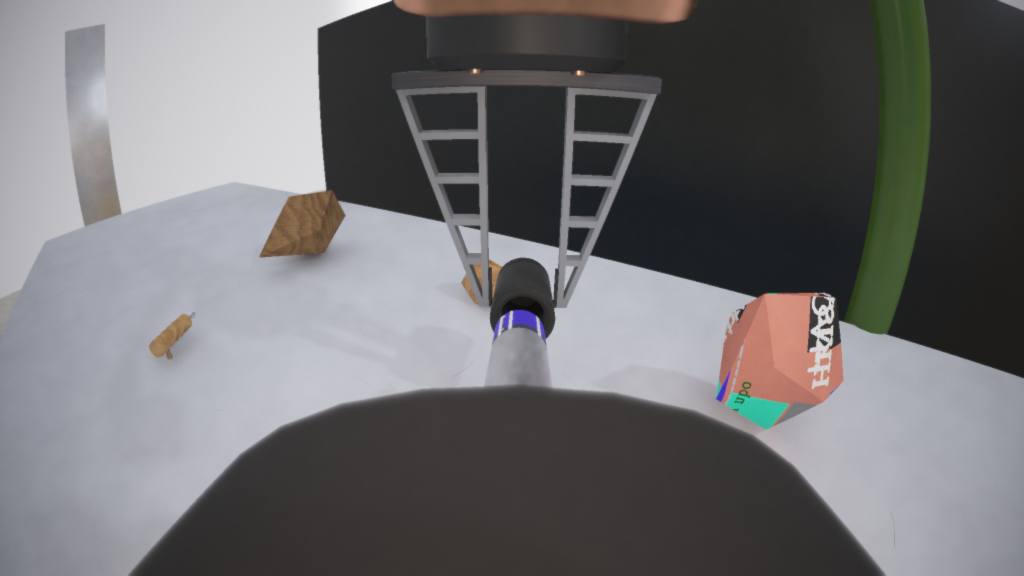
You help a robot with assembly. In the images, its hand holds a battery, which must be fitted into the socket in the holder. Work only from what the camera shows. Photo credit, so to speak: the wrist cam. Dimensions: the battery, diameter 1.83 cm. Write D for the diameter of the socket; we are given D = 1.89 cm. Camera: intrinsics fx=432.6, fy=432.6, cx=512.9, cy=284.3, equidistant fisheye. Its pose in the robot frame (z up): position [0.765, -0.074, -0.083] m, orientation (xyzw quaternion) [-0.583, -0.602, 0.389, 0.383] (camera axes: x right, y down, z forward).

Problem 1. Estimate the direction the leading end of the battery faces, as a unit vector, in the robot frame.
[-0.98, -0.01, -0.20]
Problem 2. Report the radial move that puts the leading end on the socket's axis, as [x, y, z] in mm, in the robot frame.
[0.2, 1.0, -2.7]
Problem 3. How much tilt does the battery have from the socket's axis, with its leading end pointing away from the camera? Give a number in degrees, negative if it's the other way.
7
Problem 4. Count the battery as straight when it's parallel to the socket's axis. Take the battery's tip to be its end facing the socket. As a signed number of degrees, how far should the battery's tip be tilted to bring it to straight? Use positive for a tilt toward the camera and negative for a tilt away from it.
+7°
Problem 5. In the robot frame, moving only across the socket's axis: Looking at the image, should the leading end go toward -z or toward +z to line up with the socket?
-z
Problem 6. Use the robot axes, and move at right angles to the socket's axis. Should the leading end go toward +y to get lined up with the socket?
Yes
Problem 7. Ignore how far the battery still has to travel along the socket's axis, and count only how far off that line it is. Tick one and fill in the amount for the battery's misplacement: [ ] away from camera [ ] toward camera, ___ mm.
Toward camera, 2.7 mm
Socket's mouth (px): [522, 319]
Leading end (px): [519, 333]
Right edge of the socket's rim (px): [545, 320]
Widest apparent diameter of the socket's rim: 46 px
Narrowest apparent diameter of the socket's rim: 42 px
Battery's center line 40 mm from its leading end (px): [518, 379]
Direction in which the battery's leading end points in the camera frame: [0.02, -0.21, 0.98]
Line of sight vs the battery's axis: 19°
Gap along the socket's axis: 19.0 mm
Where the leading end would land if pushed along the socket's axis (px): [520, 313]
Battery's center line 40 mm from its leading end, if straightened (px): [517, 393]
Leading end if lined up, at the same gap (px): [522, 340]
